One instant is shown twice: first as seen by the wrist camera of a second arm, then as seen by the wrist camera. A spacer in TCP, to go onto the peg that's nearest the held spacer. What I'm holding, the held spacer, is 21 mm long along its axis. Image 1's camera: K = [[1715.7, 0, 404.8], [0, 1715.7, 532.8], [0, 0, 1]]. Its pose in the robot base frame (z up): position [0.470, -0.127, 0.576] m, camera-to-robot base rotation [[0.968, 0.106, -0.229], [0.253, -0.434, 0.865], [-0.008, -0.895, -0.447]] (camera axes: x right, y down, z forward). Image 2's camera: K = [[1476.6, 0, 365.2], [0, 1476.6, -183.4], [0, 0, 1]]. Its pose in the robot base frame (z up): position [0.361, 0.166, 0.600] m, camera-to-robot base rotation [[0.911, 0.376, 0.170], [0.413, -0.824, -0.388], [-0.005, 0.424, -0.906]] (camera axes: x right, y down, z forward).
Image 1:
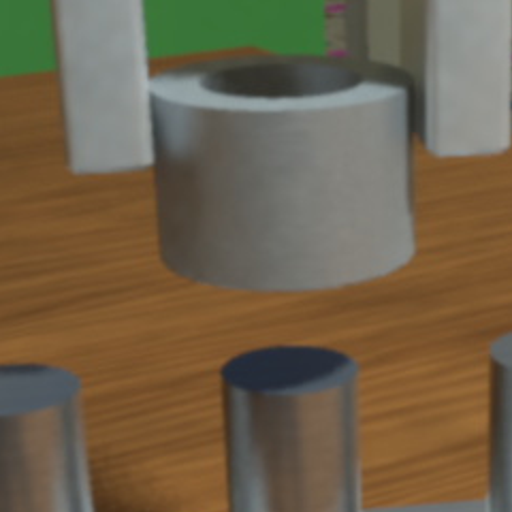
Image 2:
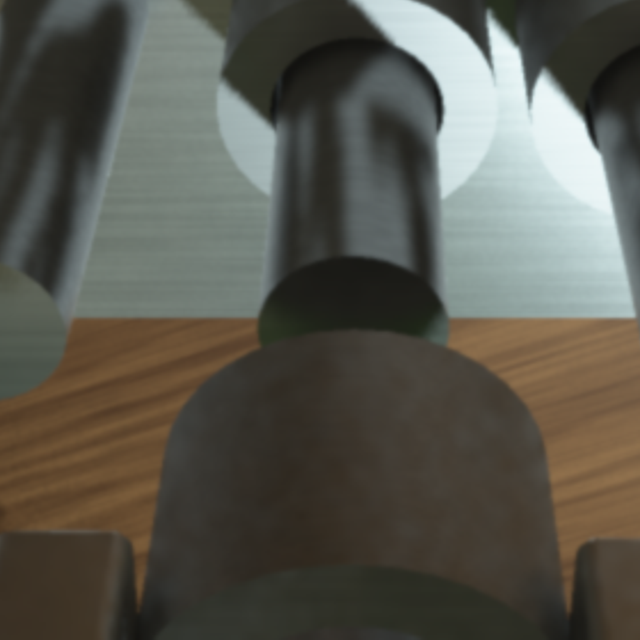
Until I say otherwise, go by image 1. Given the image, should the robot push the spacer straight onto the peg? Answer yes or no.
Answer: Yes. It's lined up and straight, so slide it straight on.
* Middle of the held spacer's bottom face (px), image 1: (287, 251)
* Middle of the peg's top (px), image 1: (289, 369)
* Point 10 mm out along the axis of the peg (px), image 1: (286, 296)
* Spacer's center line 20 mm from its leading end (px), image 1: (281, 92)
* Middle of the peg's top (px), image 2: (353, 330)
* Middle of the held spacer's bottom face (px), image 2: (355, 472)
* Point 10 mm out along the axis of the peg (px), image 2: (351, 415)
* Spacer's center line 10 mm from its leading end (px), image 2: (354, 578)
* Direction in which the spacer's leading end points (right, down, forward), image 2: [0.00, -0.42, 0.91]
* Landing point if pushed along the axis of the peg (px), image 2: (357, 332)
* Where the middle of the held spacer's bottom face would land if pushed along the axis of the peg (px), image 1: (292, 369)
